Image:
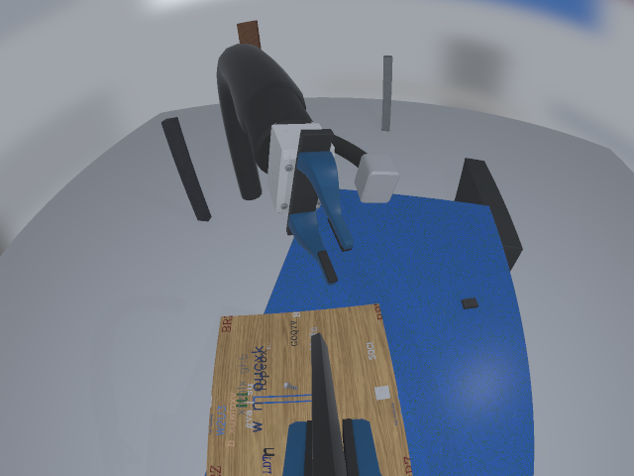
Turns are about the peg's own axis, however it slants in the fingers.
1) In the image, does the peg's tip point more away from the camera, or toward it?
Away

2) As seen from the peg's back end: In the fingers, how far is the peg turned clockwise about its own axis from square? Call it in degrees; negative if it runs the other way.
-23.0
